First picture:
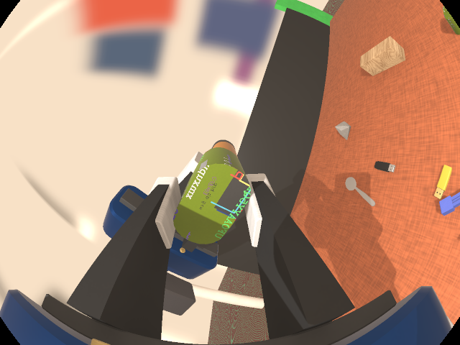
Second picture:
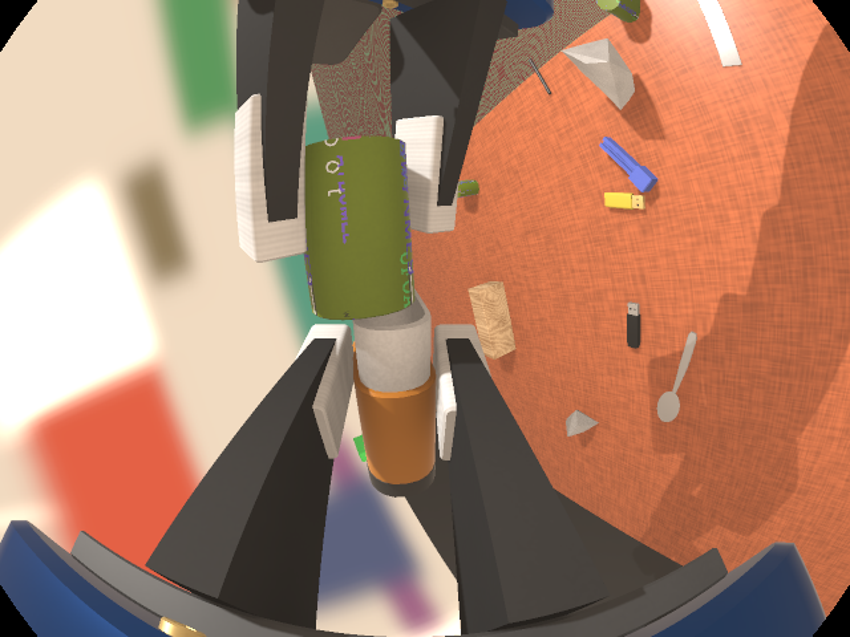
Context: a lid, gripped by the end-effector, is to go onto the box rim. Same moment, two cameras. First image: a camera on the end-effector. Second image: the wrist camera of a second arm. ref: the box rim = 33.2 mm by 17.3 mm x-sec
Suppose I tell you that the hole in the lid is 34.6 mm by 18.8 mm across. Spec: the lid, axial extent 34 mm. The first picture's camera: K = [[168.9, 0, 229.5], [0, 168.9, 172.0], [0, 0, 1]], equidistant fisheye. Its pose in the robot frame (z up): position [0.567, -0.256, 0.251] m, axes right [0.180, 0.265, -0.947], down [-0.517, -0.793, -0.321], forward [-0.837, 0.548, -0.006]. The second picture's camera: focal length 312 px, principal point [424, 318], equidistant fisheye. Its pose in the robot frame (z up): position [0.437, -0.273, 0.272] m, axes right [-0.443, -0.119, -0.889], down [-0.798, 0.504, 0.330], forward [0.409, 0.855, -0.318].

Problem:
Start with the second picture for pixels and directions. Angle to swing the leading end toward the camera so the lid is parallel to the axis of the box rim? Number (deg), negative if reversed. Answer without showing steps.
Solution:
-4
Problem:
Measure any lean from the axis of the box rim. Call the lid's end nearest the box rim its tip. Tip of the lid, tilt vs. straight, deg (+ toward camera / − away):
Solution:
4°
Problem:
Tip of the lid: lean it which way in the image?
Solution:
Left
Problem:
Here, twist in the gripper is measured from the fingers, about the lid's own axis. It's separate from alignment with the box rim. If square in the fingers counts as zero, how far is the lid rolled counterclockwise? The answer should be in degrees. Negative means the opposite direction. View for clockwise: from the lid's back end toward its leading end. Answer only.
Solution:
-32
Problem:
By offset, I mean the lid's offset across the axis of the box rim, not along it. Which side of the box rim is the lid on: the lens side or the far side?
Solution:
the far side
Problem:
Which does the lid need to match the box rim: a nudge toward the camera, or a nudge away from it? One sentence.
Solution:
It needs a nudge toward the camera.
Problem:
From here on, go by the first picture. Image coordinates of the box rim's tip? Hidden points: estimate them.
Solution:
[218, 186]
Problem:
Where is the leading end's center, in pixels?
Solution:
[212, 179]
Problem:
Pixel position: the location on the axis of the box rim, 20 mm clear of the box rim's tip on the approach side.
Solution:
[218, 204]
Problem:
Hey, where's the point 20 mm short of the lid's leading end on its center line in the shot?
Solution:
[211, 194]
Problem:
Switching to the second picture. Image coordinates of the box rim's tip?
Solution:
[387, 302]
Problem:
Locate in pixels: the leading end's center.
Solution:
[363, 294]
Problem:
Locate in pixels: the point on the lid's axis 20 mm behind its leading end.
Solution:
[355, 214]
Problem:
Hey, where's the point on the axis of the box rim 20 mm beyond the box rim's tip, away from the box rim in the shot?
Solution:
[384, 220]
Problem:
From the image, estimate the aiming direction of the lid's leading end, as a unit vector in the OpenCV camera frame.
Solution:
[0.06, 0.94, 0.33]
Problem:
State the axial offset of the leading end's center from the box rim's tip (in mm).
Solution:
1.6
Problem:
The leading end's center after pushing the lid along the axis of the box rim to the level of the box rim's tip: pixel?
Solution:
[363, 300]
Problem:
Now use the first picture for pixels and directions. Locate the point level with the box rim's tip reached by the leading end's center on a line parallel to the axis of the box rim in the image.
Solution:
[212, 178]
